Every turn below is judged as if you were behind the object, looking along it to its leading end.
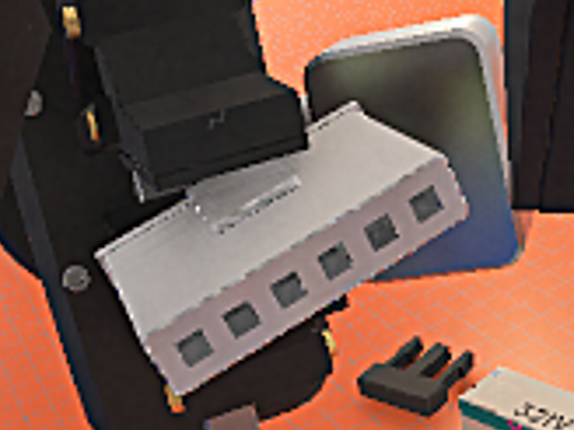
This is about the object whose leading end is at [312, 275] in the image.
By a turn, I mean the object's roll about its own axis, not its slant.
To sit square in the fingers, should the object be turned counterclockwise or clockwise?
counterclockwise
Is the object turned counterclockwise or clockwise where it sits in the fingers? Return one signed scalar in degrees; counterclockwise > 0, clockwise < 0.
-15.2
